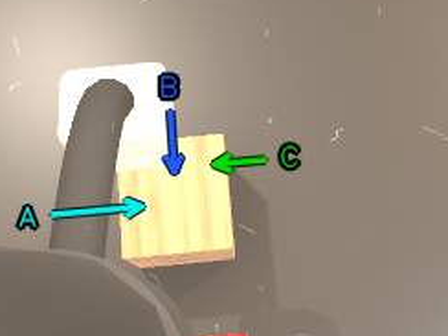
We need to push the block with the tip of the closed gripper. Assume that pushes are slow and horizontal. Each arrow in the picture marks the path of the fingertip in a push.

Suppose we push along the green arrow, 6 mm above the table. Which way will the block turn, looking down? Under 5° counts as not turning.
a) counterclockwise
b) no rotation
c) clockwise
a
